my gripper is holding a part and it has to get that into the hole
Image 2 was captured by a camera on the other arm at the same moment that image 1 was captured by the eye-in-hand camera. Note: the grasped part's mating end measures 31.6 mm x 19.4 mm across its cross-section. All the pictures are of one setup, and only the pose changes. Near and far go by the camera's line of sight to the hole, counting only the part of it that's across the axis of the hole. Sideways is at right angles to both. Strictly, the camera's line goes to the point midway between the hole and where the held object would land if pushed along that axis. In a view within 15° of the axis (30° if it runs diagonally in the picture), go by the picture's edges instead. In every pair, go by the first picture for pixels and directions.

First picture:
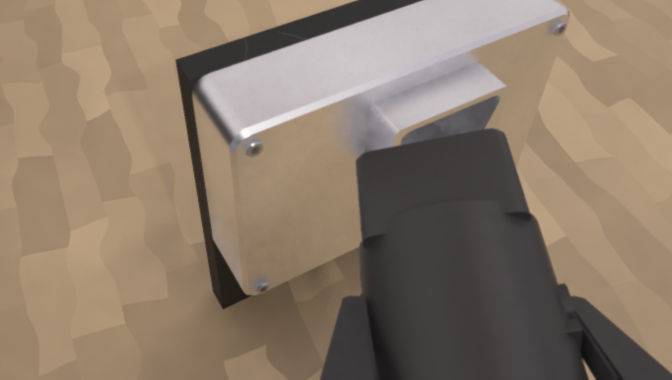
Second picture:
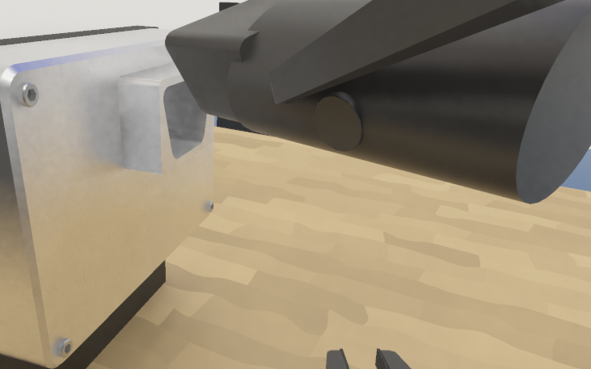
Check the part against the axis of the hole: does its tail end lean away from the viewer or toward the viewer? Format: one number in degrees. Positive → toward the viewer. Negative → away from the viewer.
20
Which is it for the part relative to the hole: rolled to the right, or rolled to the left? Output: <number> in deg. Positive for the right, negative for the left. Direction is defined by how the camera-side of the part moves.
-15

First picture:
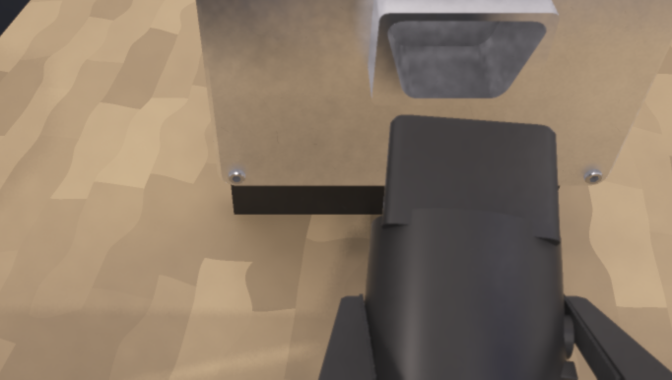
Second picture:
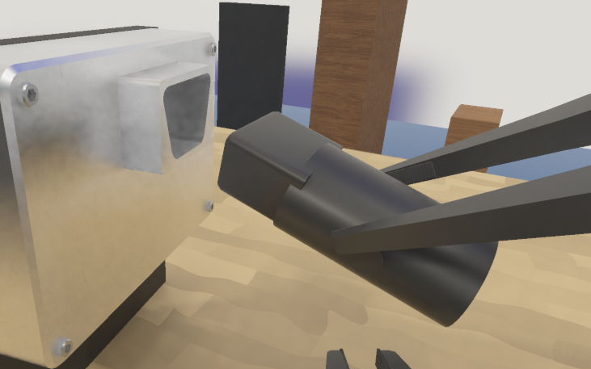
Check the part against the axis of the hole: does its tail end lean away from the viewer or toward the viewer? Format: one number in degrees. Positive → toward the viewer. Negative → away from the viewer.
-16
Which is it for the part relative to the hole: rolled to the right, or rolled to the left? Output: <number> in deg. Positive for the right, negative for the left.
-3

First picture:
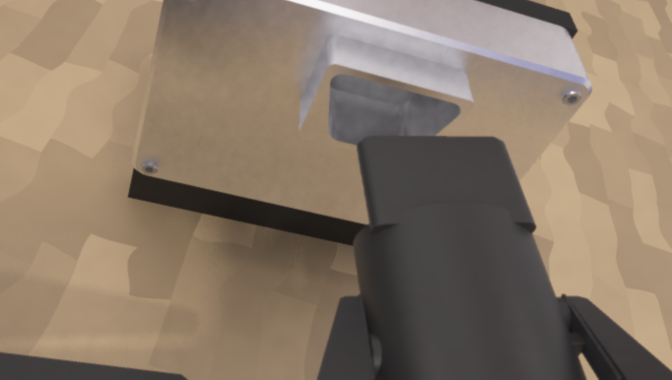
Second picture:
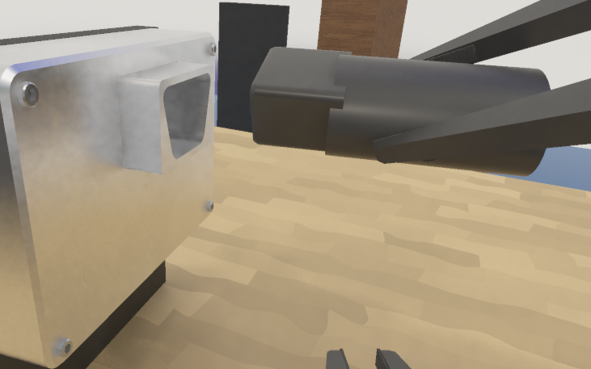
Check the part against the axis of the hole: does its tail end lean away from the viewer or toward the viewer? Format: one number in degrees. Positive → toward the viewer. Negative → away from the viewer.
-3
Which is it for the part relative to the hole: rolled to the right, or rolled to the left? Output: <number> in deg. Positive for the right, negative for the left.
-14
